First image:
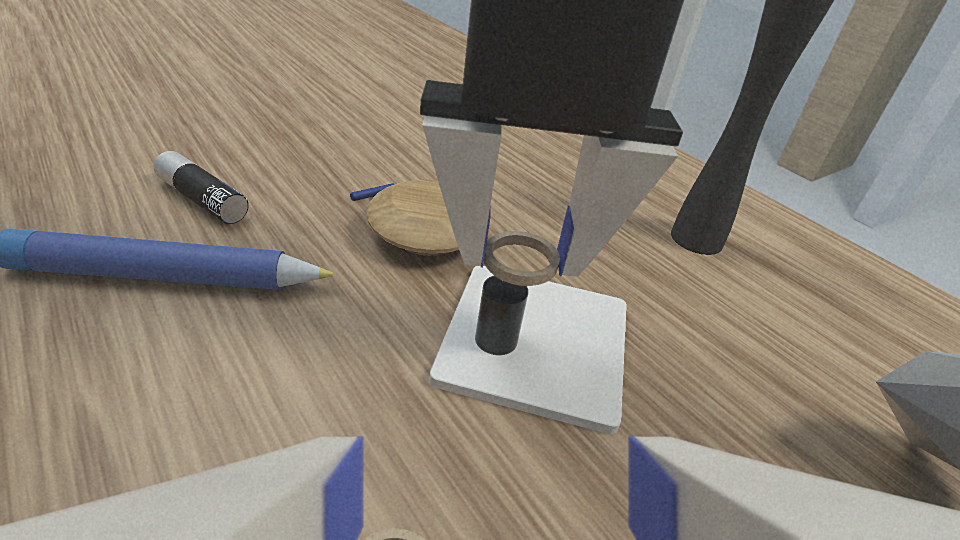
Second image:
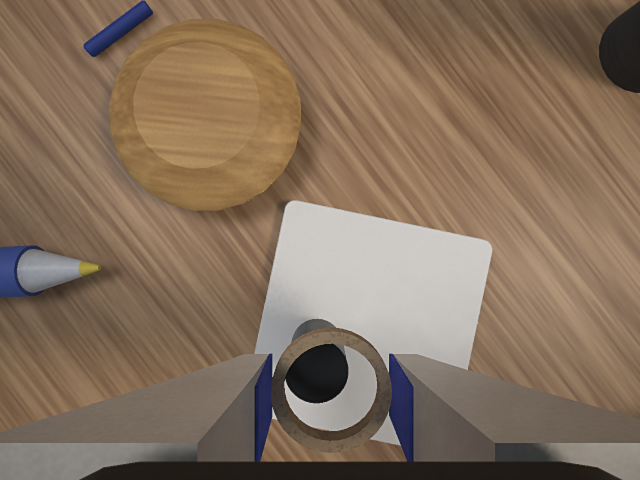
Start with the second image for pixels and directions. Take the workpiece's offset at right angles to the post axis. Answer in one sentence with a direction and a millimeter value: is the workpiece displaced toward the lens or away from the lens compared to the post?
It is displaced 0.9 mm toward the lens.

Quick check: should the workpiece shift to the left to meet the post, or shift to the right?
It should shift to the left.
